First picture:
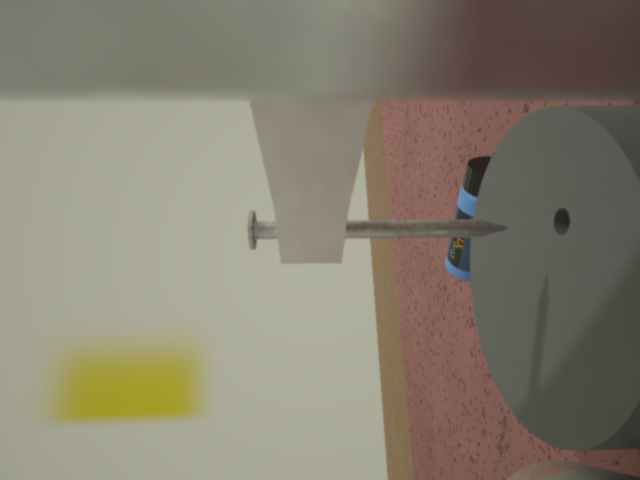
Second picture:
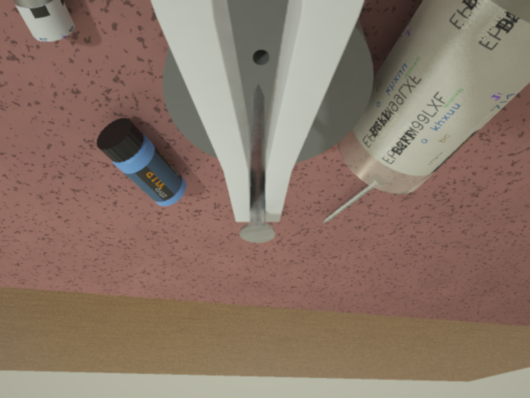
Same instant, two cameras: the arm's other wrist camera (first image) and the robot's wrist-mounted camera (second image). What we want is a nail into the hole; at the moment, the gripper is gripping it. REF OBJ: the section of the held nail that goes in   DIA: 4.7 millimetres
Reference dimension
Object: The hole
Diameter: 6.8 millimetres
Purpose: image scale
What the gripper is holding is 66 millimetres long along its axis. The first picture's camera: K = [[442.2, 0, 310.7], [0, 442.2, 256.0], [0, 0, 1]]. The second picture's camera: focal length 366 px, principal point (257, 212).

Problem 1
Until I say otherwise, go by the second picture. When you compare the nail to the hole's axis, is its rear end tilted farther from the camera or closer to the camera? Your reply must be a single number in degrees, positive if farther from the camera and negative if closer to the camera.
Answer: 1

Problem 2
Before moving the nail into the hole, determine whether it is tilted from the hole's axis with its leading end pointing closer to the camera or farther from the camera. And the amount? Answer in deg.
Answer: Closer, 1 degree
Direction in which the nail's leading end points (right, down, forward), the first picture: [1.00, -0.01, -0.01]

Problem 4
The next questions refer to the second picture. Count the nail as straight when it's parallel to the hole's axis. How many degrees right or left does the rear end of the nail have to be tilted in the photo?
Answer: 2° right.
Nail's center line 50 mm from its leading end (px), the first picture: (312, 229)

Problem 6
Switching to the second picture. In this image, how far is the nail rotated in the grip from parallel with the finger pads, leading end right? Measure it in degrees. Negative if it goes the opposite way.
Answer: 0
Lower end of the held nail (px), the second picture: (258, 84)
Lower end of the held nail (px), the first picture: (507, 227)
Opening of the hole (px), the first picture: (561, 221)
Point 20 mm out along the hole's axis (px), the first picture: (481, 223)

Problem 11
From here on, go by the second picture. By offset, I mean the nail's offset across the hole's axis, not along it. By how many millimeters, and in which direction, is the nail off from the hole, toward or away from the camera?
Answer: 3.9 mm away from the camera
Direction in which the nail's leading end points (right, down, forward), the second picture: [0.00, -0.84, 0.54]

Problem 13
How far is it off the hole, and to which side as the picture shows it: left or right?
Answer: 1.7 mm to the left

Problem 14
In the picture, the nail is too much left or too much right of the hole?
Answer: Too much left
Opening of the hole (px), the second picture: (261, 57)
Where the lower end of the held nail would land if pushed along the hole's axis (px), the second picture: (257, 66)
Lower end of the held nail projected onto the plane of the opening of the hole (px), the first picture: (552, 226)
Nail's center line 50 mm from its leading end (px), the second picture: (257, 189)
